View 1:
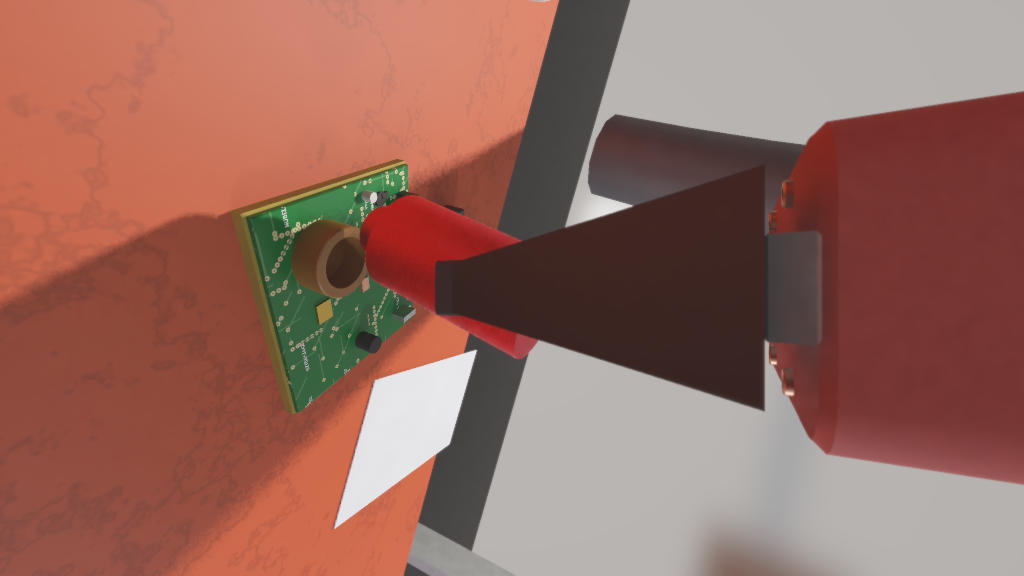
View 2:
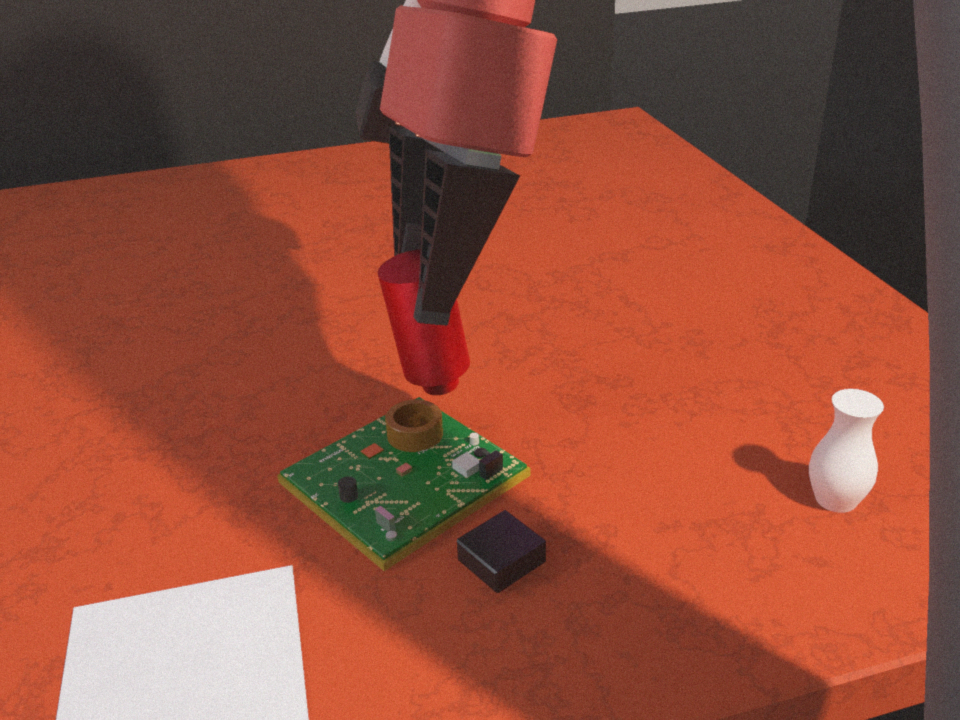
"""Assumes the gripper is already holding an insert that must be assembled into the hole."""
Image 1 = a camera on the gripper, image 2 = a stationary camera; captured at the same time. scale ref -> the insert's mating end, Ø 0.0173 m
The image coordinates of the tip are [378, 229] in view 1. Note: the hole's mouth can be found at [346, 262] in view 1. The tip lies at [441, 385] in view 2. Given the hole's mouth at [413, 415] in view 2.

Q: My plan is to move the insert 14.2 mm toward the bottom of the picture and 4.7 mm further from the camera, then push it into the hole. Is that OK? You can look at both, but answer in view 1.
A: No. Tilt the insert's back end 7.8 degrees toward the top of the picture, pivoting on its tip. Then make that move, and push it straight in.
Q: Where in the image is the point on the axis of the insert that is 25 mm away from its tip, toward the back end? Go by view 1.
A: [437, 258]
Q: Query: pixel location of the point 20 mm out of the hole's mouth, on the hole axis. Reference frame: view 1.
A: [393, 278]
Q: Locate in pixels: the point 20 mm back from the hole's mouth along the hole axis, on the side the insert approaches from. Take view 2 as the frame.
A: [410, 379]
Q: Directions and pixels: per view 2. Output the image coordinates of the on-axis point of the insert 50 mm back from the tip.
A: [419, 291]
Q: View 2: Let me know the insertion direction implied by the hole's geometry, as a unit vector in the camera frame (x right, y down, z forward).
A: [0.03, 0.84, 0.54]
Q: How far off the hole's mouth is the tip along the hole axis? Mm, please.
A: 11.8 mm
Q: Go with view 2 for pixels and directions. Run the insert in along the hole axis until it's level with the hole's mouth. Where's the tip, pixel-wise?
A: [442, 405]
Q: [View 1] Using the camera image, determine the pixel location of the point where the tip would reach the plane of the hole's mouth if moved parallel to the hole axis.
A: [350, 221]
